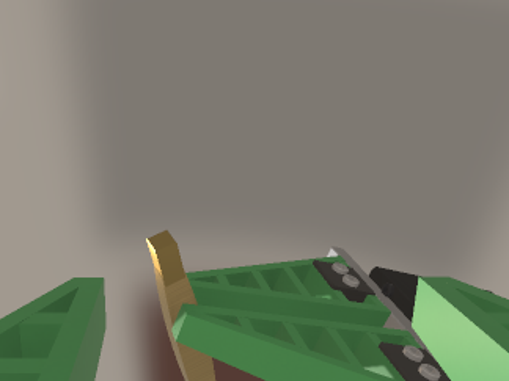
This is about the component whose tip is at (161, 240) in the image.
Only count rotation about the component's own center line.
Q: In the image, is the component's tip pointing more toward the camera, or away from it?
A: Toward
